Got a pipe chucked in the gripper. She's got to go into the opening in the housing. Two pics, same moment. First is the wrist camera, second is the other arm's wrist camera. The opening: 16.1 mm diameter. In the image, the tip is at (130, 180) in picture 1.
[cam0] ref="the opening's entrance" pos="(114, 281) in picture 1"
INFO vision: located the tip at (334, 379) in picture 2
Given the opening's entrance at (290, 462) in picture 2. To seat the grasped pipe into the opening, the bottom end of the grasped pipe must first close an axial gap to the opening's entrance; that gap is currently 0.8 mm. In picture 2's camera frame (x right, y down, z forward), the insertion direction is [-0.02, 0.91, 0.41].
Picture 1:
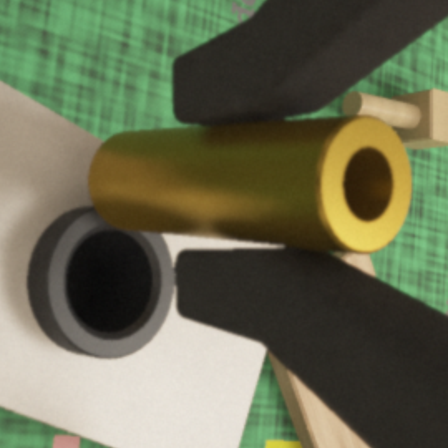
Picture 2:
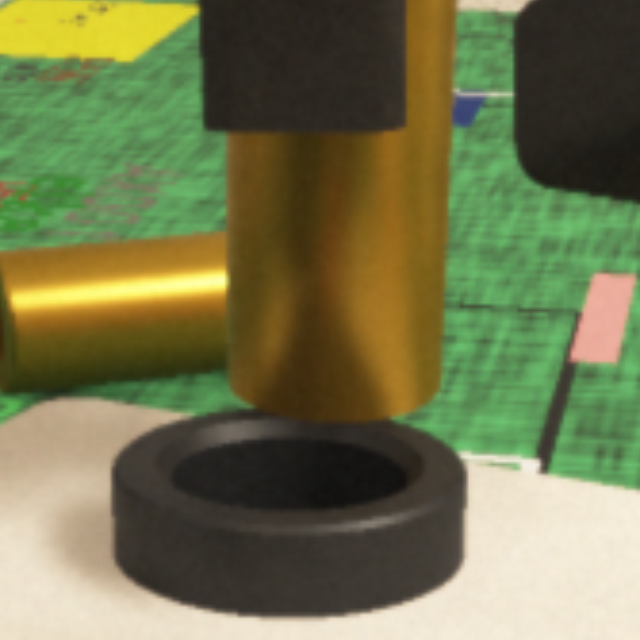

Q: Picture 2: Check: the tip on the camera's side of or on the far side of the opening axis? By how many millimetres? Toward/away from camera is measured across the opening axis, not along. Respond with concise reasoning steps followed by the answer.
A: Picture 2: tip at (334, 379), opening at (290, 462)
Picture 1: tip at (130, 180), opening at (114, 281)
Let g be the gap along the axis, d the offset away from picture 2's camera, and s the offset to the right in picture 2
s ≈ 3.0 mm
In picture 2 it looks 6.1 mm out along the axis: 0.94 g + 0.34 d = 6.1
In picture 1 it looks -15.8 mm across the axis (down is positive): -1.0 d - 0.09 s = -15.8
Solving: g = 0.9 mm, d = 15.5 mm
=> Far side, 15.5 mm
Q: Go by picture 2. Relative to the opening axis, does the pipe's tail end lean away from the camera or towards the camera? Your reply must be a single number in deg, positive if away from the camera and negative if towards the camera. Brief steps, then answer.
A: If it were straight, the pipe would be seen about 72° from end-on
It's seen about 67° from end-on
Its tail end leans 72 - 67 = 5° towards the camera, so its tip points away from the camera
=> -5
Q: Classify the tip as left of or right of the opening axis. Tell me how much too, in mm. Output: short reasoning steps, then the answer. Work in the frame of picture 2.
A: Tip at (334, 379), opening at (290, 462)
Gap along the axis ≈ 0.8 mm
Pushed straight in, it lands at (334, 389)
Its miss has a component of 43.2 px right
Scale that way ≈ 14.21 px/mm
Offset = 43.2 / 14.21 = 3.0 mm
=> Right, 3.0 mm
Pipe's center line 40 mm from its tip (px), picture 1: (320, 183)
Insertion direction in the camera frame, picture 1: [-0.55, 0.07, 0.83]
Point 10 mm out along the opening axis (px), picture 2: (291, 318)
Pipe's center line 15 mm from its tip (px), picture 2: (338, 179)
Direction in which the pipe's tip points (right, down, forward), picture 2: [-0.02, 0.87, 0.48]
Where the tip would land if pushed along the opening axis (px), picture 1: (127, 180)
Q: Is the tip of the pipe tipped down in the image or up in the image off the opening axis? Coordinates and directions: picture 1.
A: Up
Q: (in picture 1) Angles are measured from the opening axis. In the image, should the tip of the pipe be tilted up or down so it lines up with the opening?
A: down
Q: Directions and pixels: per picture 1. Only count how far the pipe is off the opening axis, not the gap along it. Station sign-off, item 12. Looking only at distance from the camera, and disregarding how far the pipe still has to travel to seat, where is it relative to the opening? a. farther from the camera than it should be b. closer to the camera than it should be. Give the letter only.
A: a
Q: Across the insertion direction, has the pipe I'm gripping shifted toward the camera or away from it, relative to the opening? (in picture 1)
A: It has shifted away from the camera.
